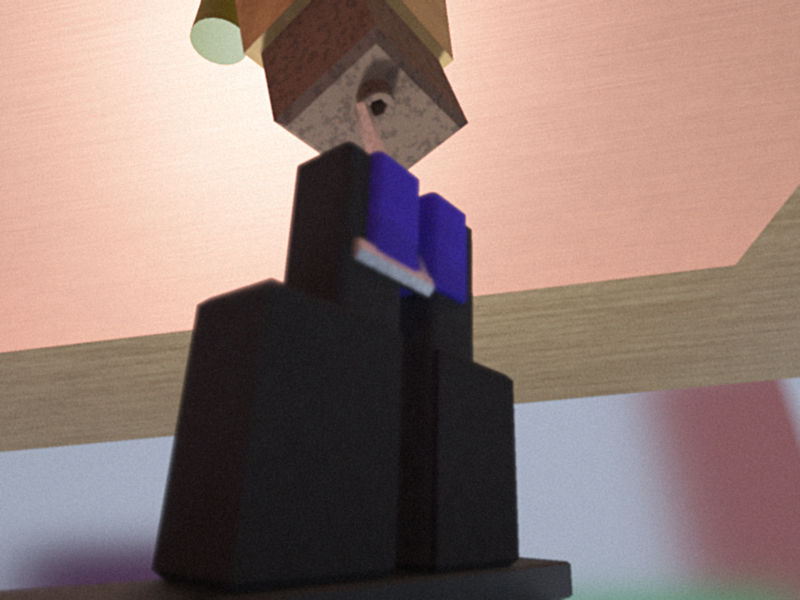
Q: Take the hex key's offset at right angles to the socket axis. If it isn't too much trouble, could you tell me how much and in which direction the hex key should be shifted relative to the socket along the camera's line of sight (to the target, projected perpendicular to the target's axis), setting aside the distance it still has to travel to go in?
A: 7 mm away from the camera
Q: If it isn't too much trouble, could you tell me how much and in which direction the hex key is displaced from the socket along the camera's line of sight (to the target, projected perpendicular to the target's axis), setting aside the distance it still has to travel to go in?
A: 7 mm toward the camera
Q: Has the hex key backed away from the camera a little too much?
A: No
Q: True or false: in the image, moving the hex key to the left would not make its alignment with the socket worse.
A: False
